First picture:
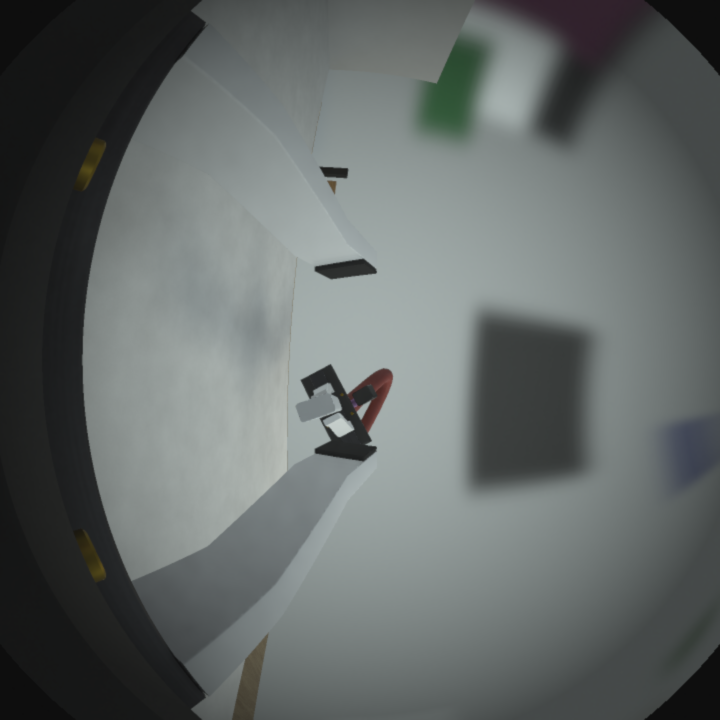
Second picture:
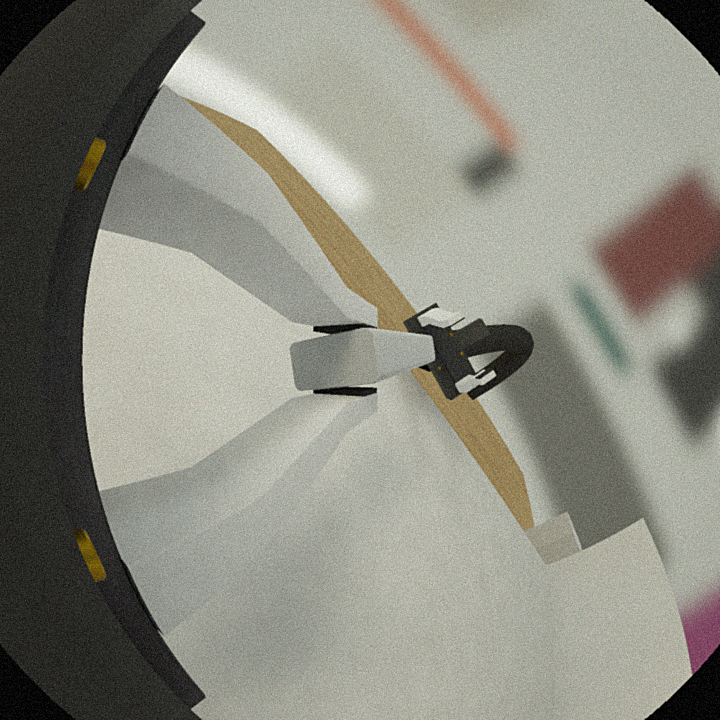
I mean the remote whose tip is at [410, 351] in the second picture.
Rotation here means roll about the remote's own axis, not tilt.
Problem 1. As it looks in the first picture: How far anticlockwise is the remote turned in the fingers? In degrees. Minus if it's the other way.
-8
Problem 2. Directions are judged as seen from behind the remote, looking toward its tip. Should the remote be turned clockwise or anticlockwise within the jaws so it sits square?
clockwise
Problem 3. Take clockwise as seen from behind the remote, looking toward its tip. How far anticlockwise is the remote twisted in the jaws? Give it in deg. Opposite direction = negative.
+8
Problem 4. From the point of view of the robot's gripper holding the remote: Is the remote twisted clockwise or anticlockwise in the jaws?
anticlockwise
